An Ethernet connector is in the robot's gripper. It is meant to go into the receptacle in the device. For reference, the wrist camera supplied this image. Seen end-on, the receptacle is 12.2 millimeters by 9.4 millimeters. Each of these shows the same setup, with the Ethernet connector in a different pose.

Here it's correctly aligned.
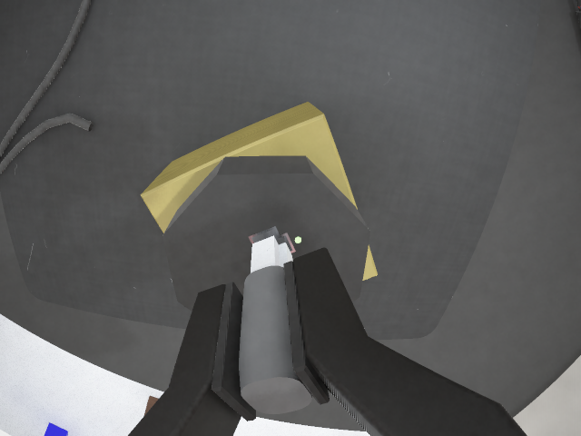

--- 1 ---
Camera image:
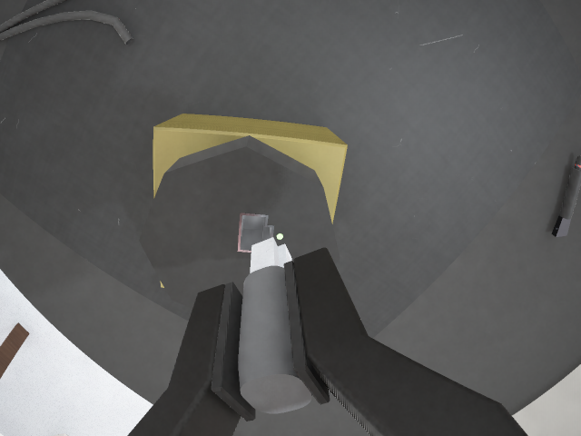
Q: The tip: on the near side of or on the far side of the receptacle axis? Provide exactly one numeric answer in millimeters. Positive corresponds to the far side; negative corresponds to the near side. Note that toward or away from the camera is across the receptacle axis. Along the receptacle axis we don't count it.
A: 2.4

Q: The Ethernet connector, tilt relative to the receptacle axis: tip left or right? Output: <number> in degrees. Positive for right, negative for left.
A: 0

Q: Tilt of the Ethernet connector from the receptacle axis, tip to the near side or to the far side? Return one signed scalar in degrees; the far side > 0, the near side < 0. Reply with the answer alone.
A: 0

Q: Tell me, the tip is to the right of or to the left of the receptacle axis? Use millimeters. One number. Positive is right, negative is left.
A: 5.6
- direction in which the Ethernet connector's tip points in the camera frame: [-0.08, -0.41, 0.91]
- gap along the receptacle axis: 9.6 mm

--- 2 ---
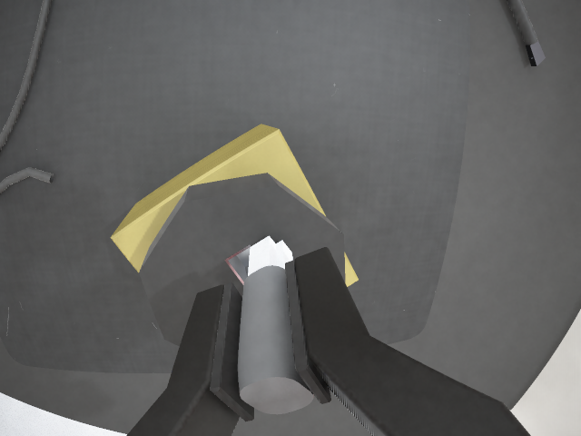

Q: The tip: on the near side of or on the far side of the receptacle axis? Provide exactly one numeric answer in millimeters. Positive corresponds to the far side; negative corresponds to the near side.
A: -2.8

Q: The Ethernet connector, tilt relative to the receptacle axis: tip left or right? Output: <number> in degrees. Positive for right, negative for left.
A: 11

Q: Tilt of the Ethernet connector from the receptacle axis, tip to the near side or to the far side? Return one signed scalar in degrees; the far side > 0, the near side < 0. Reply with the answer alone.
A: -4

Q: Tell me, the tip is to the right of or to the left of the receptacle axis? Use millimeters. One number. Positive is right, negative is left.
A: 7.3
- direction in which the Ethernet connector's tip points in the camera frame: [-0.07, -0.44, 0.90]
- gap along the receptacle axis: 0.8 mm

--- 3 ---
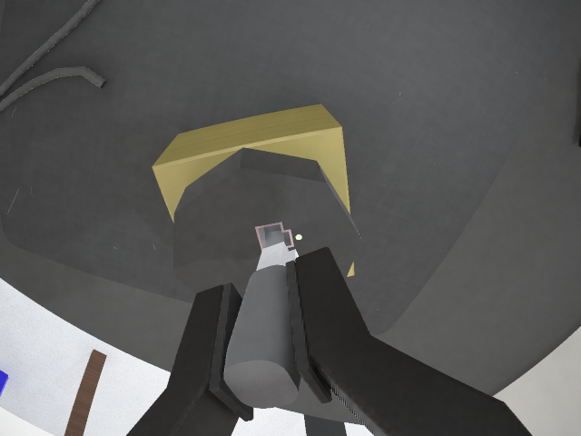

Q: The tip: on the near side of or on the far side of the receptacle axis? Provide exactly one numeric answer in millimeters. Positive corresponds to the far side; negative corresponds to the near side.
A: -1.4

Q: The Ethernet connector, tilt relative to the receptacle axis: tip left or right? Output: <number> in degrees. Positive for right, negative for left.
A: 7

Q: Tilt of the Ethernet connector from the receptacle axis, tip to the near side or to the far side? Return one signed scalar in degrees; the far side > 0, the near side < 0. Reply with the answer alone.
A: 13

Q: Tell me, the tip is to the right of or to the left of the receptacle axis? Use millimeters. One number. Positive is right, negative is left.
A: 2.1
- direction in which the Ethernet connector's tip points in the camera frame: [0.04, -0.32, 0.95]
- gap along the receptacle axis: 12.3 mm

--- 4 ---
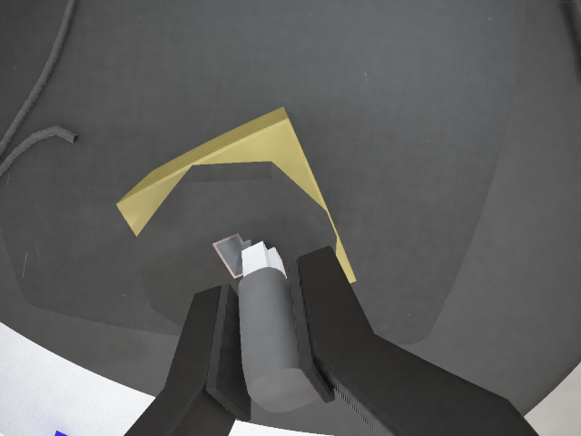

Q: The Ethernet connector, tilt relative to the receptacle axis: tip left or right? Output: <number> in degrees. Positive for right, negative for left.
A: -5

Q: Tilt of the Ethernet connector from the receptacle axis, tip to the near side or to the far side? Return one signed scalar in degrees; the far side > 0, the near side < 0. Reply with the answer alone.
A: 4

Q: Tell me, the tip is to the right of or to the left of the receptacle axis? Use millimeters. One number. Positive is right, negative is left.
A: 7.5
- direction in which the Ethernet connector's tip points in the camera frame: [-0.17, -0.37, 0.91]
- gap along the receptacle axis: 1.8 mm

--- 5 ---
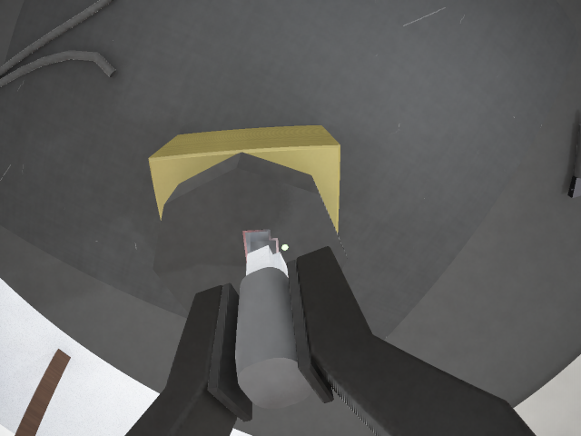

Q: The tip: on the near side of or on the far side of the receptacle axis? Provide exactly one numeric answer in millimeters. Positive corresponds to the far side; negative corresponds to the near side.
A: -0.5

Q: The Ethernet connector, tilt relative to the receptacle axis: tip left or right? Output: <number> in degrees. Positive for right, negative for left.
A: -1

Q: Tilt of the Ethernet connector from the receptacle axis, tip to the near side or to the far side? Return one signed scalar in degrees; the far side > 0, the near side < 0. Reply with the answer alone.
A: 9

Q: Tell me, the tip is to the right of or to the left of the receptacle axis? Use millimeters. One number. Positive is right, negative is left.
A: 2.5
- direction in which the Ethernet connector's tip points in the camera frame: [-0.11, -0.29, 0.95]
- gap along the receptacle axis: 10.2 mm

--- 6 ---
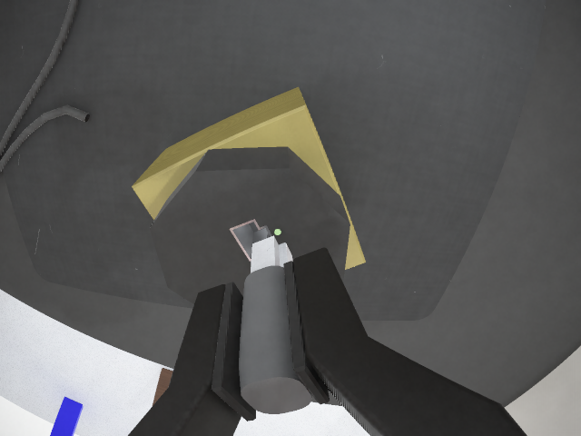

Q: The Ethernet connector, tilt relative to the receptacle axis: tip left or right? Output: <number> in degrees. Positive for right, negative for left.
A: -2

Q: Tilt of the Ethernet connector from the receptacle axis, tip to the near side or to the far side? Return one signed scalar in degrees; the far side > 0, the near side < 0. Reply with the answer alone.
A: 5

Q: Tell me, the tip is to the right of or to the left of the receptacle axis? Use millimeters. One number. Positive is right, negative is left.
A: 6.0
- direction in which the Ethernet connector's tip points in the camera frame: [-0.07, -0.44, 0.90]
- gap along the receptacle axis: 6.6 mm

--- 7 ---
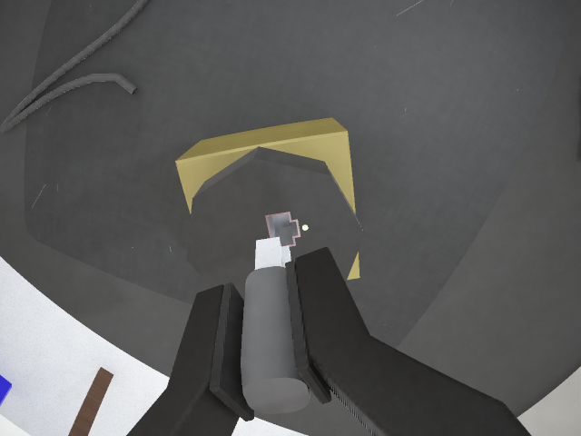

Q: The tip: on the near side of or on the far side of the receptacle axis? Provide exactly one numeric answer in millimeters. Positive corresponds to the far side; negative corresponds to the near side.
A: -2.9

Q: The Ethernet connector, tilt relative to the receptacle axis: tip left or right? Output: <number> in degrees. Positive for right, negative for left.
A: -3

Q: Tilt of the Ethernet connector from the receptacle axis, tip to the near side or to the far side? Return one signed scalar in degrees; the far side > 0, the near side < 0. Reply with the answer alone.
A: -1

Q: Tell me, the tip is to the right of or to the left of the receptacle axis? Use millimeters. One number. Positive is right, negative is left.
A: -2.7
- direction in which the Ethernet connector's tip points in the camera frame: [-0.07, -0.44, 0.90]
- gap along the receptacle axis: 20.9 mm
